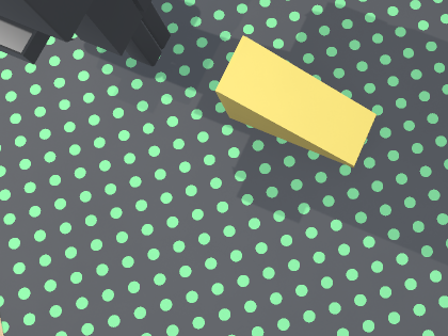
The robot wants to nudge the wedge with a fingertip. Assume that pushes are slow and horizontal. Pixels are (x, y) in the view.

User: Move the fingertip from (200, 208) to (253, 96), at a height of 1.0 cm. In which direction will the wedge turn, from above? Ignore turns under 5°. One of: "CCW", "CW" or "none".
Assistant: CW
